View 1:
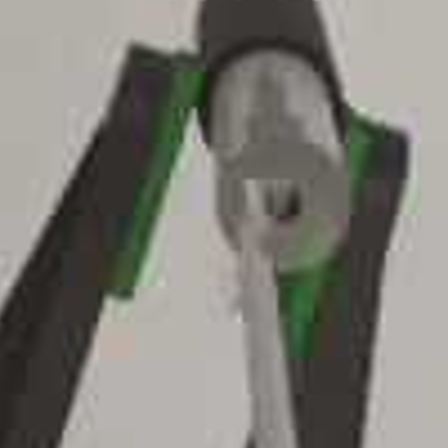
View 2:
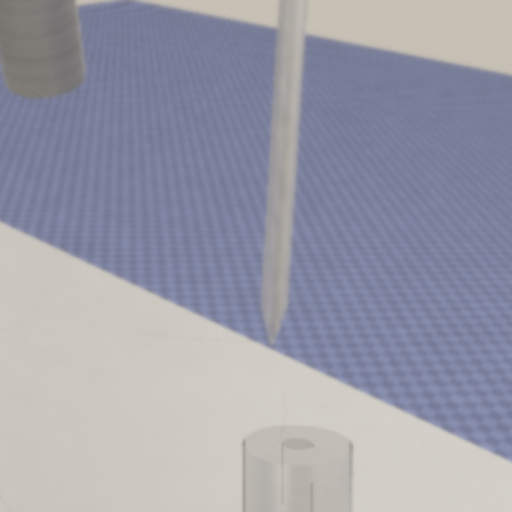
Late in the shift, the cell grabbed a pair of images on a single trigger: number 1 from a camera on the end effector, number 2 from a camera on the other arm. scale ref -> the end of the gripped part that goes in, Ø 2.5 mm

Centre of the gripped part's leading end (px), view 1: (252, 248)
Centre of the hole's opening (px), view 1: (283, 204)
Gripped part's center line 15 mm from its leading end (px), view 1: (264, 347)
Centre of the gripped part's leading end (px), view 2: (271, 343)
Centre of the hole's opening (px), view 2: (297, 443)
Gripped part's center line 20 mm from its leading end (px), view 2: (284, 134)
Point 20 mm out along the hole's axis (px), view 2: (298, 240)
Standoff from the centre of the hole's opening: 10.2 mm
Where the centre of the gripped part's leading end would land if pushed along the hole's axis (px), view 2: (271, 447)
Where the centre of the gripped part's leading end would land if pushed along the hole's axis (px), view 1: (249, 204)
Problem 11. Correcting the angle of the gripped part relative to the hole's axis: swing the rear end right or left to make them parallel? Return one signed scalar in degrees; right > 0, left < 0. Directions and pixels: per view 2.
-3
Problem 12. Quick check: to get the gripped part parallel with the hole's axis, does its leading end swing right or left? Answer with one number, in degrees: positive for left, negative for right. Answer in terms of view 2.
-3
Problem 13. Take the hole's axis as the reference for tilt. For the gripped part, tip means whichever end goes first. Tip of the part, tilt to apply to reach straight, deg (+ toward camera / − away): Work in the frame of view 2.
5°
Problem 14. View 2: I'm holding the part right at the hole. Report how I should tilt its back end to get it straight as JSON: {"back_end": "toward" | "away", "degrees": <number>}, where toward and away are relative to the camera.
{"back_end": "away", "degrees": 5}
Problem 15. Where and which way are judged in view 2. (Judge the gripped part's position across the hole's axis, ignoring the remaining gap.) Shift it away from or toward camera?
Away
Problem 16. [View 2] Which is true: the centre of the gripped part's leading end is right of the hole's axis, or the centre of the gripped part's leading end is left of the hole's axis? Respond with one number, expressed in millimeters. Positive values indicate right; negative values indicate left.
-2.5
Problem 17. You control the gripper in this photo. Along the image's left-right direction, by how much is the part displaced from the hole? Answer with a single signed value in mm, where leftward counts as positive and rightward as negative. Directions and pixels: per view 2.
+2.5 mm
